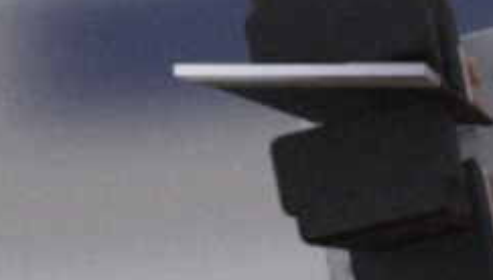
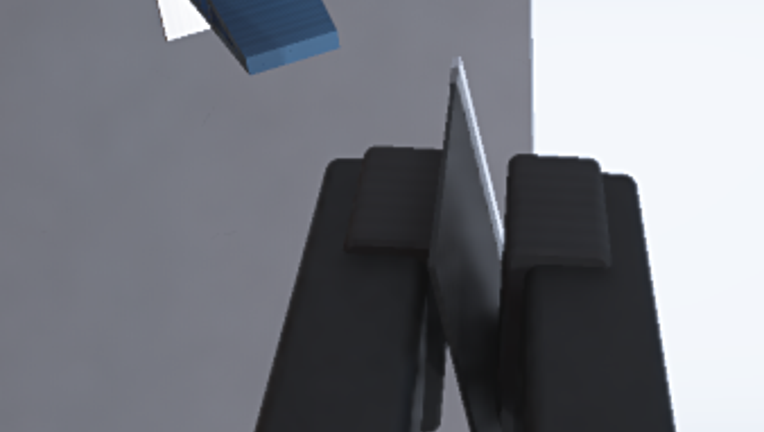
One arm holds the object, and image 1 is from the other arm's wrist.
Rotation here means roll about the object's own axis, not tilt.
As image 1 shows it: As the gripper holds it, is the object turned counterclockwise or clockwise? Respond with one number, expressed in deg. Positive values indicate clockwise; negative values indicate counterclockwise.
16
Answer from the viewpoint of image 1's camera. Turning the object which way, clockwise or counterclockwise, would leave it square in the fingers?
Counterclockwise
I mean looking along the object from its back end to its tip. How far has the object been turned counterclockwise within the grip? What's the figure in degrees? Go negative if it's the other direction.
16
